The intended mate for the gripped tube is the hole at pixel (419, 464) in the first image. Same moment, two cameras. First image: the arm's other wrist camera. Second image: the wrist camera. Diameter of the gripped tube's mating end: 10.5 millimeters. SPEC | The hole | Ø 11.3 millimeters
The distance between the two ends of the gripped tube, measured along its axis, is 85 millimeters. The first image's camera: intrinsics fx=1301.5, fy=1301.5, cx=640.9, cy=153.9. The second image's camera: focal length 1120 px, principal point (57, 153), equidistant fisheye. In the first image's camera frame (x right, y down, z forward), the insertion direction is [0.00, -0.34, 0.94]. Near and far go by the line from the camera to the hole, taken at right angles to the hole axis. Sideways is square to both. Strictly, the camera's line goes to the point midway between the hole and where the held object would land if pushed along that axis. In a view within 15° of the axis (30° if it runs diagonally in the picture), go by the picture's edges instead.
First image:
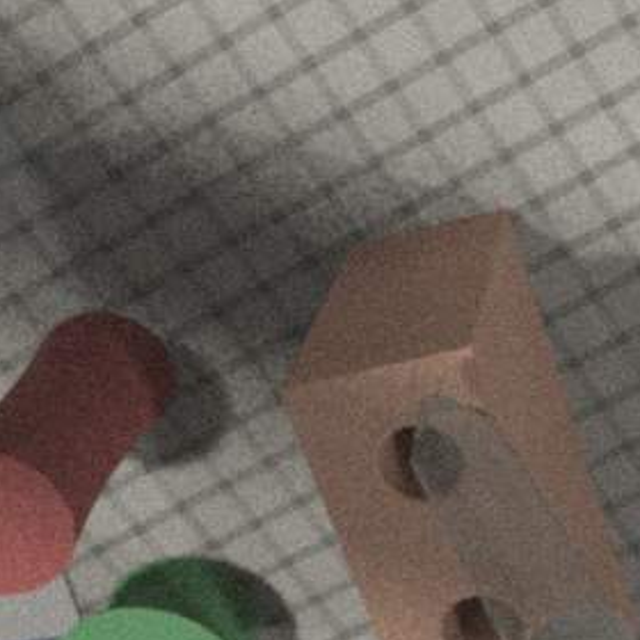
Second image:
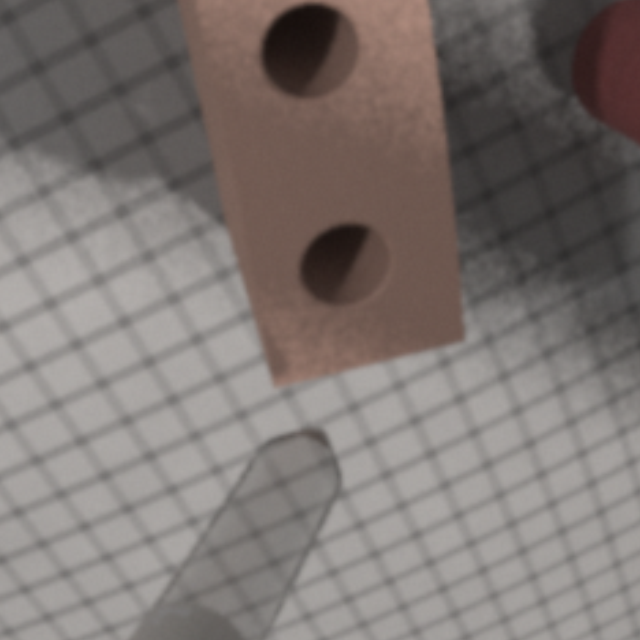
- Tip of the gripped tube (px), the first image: (430, 401)
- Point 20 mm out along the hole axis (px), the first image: (392, 560)
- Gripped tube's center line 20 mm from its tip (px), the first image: (489, 505)
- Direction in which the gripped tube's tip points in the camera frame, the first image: [-0.44, -0.39, 0.80]
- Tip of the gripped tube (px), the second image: (317, 437)
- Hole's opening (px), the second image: (346, 267)
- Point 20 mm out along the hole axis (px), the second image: (388, 354)
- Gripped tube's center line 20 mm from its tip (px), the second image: (268, 524)
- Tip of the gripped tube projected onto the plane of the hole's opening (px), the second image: (299, 381)
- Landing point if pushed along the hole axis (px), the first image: (445, 352)

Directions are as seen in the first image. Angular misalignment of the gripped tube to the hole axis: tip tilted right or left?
Left

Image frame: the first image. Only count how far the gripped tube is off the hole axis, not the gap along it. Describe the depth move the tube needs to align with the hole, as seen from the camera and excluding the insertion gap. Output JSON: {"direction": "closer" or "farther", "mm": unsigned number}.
{"direction": "farther", "mm": 17}
